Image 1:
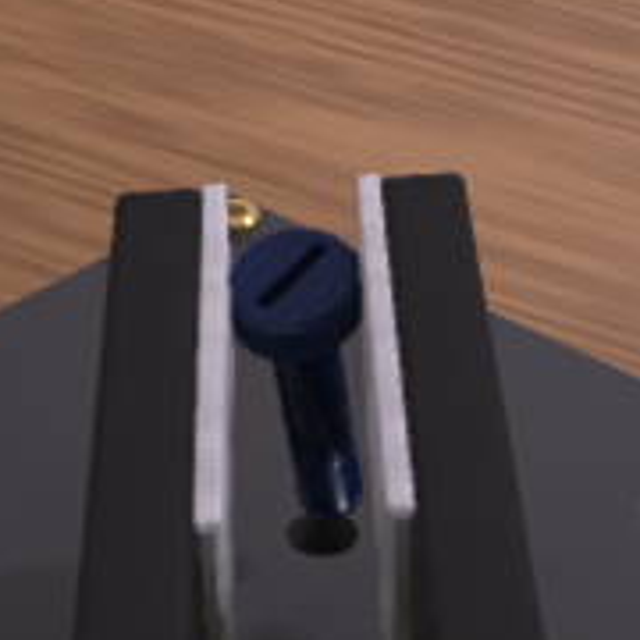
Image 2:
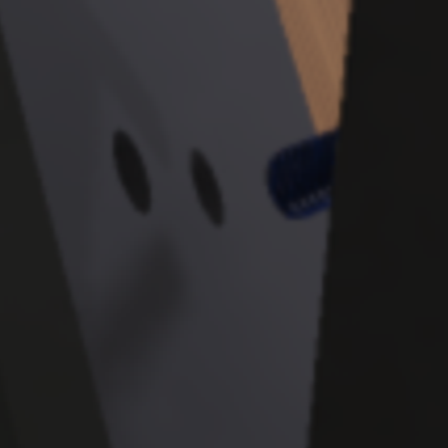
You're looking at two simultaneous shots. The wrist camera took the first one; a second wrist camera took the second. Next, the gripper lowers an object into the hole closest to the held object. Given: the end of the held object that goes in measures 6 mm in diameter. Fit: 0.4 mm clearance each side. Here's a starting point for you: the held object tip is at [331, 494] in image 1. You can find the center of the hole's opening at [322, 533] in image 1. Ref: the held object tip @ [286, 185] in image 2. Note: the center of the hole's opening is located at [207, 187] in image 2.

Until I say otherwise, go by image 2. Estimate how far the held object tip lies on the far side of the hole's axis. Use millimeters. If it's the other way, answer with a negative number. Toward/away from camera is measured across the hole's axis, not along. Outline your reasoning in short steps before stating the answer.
Image 2: tip at [286, 185], hole at [207, 187]
Image 1: tip at [331, 494], hole at [322, 533]
Let g be the gap along the axis, d the offset away from image 2's camera, and s the offset downward in image 2
s ≈ 2.4 mm
In image 2 it looks 5.9 mm out along the axis: 0.96 g + 0.28 d = 5.9
In image 1 it looks 0.6 mm across the axis (right is positive): 0.48 d + 0.88 s = 0.6
Solving: g = 7.1 mm, d = -3.2 mm
=> -3.2
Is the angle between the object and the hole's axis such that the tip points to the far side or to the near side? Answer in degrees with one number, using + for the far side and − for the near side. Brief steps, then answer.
If it were straight, the object would be seen about 76° from end-on
It's seen about 56° from end-on
Its rear end leans 76 - 56 = 20° to the near side, so its tip points to the far side
=> 20
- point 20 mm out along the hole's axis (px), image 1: [332, 343]
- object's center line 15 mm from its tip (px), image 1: [311, 385]
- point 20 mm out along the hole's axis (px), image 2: [431, 92]
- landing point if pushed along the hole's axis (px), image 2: [206, 220]
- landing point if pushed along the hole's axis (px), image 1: [327, 561]
